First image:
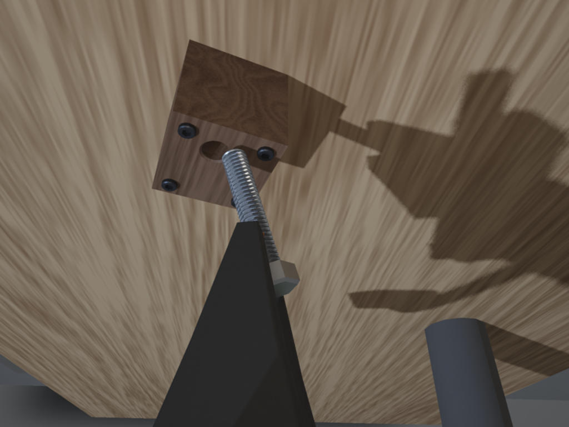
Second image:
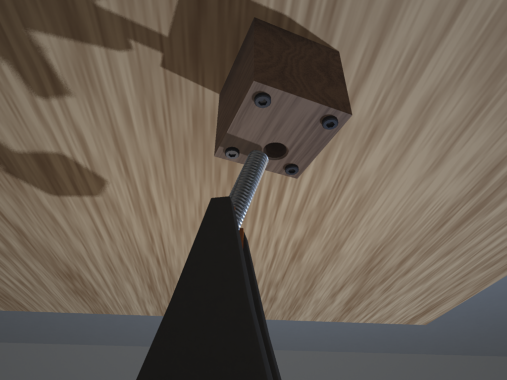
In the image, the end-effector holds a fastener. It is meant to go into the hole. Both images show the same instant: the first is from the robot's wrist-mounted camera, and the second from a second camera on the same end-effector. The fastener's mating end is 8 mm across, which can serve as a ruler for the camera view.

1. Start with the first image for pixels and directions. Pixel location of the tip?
(233, 156)

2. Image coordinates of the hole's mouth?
(215, 152)

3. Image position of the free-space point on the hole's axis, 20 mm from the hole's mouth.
(208, 201)

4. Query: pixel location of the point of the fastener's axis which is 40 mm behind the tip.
(268, 268)

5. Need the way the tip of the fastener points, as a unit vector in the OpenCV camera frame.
[-0.30, -0.83, 0.47]

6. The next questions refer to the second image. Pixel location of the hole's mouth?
(274, 151)

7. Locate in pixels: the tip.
(258, 157)

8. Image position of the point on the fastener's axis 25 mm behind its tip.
(236, 206)

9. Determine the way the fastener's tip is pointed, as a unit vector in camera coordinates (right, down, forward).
[0.30, -0.71, 0.63]

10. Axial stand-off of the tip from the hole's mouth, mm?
2 mm

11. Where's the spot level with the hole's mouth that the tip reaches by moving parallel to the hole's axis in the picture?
(258, 152)

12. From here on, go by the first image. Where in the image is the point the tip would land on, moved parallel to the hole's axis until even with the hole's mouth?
(234, 150)

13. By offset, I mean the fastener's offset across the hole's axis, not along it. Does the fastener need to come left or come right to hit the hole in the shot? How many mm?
Left, 6 mm

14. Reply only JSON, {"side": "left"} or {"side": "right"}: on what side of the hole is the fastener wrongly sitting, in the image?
{"side": "right"}

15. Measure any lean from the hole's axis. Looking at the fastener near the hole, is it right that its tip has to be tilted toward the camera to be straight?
No

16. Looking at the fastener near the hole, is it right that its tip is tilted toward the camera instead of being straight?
Yes

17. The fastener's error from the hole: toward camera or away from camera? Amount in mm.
Toward camera, 2 mm.

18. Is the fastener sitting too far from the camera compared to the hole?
No

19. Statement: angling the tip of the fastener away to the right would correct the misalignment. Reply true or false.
true

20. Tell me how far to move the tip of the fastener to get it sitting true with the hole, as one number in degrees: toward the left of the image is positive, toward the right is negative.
-18°

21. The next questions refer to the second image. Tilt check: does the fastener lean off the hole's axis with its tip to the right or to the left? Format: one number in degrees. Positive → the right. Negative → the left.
17

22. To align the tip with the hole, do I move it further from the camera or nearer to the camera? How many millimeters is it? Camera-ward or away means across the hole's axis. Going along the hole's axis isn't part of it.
0 mm

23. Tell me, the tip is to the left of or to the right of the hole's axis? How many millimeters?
left, 6 mm

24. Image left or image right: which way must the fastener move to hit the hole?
Image right
